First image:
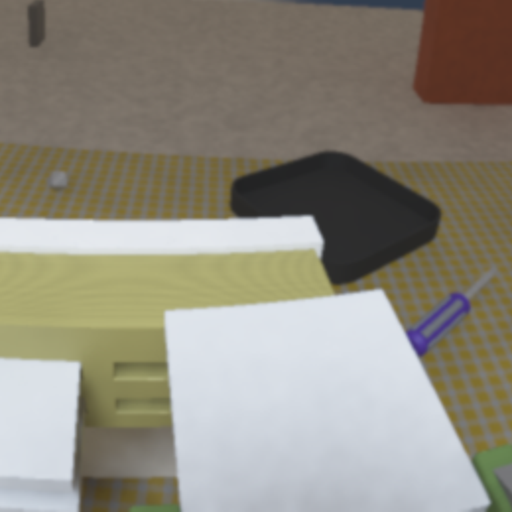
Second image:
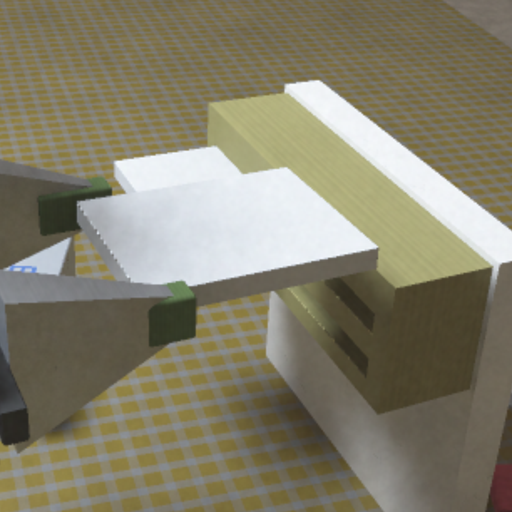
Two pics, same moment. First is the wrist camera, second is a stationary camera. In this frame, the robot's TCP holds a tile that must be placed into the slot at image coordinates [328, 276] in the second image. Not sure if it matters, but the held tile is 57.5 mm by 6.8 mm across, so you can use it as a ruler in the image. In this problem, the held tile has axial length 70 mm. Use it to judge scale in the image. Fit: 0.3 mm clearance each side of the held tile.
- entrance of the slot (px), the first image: (211, 369)
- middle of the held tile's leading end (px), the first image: (276, 311)
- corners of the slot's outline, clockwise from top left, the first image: (113, 363), (306, 354), (303, 370), (114, 379)
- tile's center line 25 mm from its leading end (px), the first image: (296, 381)
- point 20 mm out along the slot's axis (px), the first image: (219, 419)
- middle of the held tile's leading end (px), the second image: (329, 214)
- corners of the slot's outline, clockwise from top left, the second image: (290, 225), (374, 314), (371, 334), (288, 243)
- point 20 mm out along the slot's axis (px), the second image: (274, 287)
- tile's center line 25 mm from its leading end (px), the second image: (254, 228)
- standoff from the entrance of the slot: 11 mm
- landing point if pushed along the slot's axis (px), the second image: (359, 208)
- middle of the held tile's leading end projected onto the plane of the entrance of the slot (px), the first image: (268, 286)
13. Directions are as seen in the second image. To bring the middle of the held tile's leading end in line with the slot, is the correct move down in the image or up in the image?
down
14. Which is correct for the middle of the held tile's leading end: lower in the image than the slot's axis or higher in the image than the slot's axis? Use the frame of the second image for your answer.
higher
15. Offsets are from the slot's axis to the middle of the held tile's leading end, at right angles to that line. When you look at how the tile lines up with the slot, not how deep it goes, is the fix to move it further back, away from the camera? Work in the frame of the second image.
Yes
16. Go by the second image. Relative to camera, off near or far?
Near
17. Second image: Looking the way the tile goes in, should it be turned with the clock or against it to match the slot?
With it
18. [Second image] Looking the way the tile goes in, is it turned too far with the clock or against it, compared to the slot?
Against it
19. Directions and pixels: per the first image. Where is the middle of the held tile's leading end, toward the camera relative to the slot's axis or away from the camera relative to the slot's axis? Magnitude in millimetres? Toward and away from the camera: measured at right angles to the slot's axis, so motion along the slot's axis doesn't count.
toward, 29 mm
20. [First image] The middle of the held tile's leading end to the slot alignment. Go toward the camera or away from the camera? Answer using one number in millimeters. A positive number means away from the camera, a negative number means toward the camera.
29
